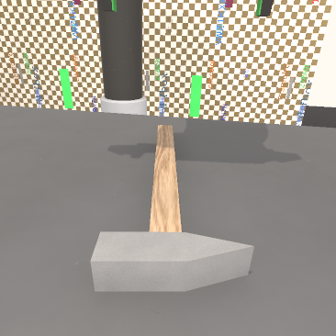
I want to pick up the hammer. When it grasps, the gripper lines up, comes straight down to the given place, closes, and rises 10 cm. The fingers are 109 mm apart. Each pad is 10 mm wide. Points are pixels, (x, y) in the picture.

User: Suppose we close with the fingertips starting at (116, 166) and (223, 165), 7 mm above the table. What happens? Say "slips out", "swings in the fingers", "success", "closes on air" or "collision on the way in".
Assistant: swings in the fingers
